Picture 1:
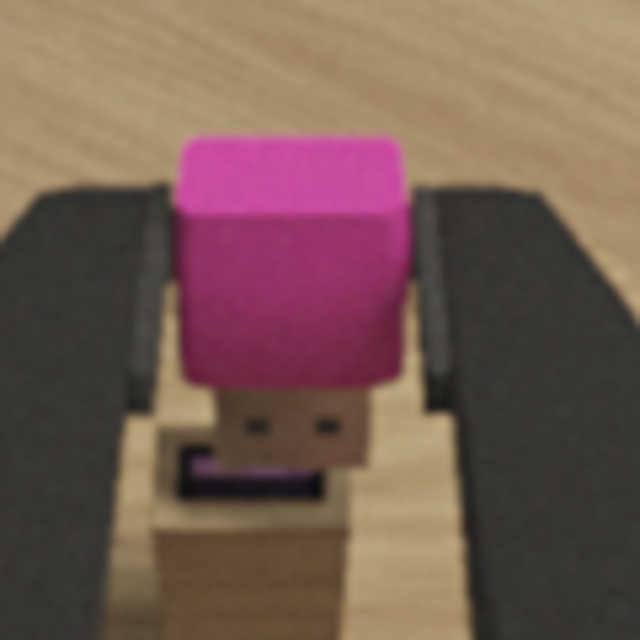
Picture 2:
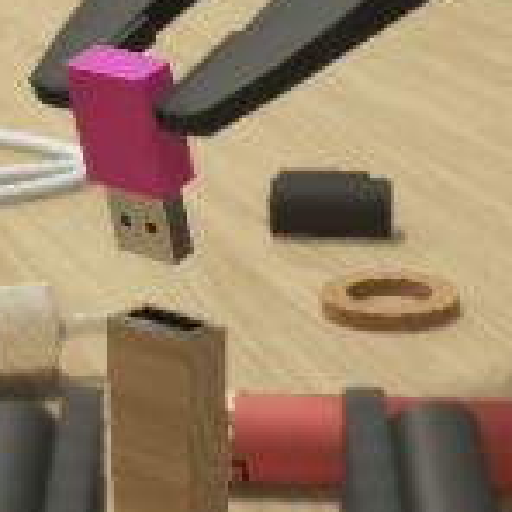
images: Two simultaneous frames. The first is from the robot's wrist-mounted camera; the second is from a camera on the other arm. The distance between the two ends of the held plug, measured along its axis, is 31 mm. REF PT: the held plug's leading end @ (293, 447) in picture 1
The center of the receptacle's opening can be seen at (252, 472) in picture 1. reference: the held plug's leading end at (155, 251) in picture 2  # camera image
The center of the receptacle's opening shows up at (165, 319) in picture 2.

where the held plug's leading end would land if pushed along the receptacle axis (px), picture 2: (157, 312)
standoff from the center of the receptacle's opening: 9.5 mm
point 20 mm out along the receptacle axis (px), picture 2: (162, 189)
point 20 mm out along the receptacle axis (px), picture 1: (249, 371)
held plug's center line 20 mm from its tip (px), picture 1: (292, 277)
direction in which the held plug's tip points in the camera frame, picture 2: [0.16, 0.87, 0.47]
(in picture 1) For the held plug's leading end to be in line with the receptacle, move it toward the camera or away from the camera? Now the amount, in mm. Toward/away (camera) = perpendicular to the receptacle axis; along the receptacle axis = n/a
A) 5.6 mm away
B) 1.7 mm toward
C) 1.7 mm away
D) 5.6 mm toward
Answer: C
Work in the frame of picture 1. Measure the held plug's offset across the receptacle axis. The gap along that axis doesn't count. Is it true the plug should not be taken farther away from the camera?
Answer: No
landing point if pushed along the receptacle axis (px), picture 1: (293, 491)
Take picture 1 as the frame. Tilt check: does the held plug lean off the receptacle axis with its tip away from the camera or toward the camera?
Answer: toward
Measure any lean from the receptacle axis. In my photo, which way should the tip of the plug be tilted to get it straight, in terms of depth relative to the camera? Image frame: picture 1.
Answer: Away from the camera
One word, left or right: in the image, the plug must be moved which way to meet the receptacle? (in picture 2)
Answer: right
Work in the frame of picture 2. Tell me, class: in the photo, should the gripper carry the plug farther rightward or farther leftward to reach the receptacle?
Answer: It should carry it farther rightward.
